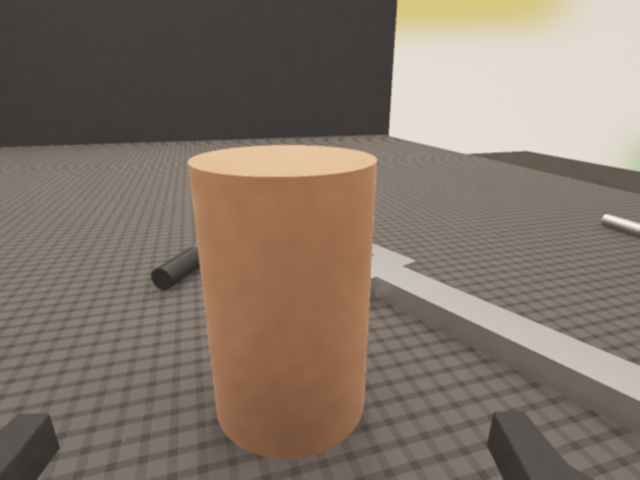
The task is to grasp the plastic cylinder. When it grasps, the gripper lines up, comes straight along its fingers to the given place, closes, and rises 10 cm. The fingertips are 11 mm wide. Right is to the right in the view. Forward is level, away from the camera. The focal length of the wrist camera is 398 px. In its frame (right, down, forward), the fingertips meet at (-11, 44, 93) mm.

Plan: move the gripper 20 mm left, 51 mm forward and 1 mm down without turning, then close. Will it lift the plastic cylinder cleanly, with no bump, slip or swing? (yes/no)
no
